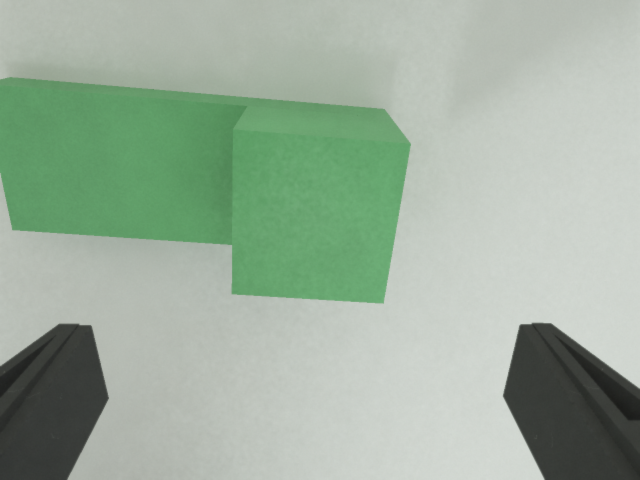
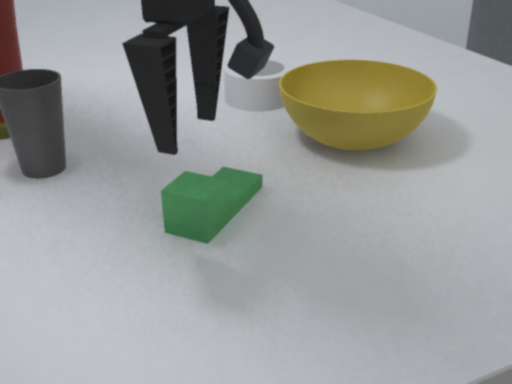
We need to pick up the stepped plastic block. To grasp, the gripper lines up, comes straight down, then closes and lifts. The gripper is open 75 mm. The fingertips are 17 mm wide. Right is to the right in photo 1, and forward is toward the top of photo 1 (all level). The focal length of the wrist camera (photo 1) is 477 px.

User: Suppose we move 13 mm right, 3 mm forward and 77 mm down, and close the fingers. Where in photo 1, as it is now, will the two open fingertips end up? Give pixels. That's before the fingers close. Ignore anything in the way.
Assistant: (234, 197) and (463, 198)

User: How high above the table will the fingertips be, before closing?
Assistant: 23 mm

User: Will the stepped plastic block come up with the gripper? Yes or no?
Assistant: Yes

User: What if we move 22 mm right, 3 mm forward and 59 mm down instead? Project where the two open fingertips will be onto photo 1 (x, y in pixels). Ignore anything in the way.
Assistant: (256, 218) and (511, 219)

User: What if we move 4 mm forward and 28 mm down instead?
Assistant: (146, 265) and (467, 266)
